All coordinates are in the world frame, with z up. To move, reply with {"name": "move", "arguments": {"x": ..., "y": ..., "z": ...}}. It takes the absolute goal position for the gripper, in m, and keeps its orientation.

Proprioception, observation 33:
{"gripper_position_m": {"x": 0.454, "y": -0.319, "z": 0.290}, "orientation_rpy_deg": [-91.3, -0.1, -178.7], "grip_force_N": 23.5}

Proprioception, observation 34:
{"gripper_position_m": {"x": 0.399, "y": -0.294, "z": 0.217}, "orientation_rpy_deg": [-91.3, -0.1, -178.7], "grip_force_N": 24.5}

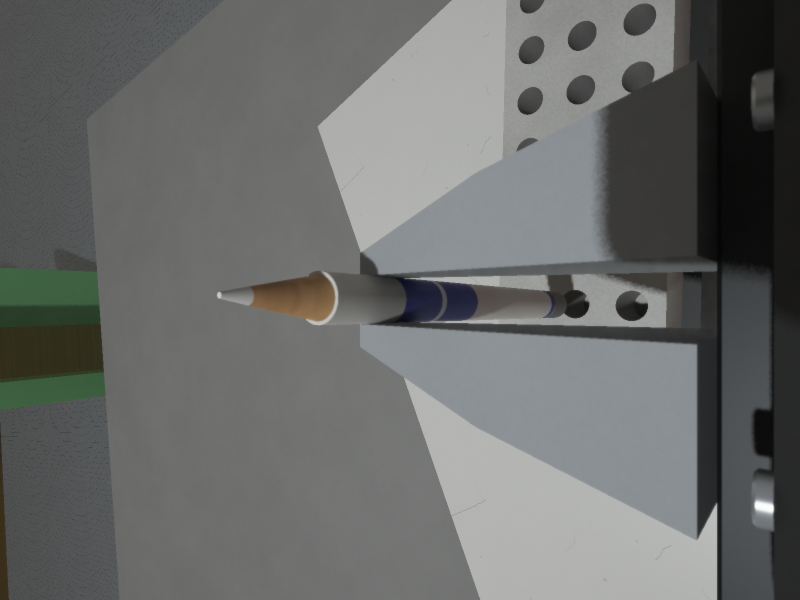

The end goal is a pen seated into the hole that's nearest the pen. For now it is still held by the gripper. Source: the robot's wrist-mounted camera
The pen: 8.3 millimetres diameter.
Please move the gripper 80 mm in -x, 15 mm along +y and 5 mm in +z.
{"name": "move", "arguments": {"x": 0.319, "y": -0.279, "z": 0.222}}
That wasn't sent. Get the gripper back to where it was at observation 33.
{"name": "move", "arguments": {"x": 0.454, "y": -0.319, "z": 0.290}}
